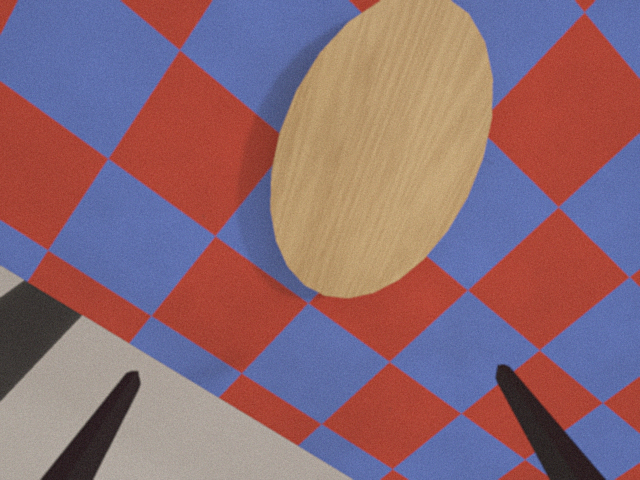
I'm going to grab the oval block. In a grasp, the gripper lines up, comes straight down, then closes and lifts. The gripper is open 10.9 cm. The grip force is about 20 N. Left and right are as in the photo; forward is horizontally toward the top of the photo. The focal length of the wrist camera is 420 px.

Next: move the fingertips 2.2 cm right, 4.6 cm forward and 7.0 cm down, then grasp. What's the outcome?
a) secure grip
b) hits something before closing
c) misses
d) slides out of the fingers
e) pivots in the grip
a
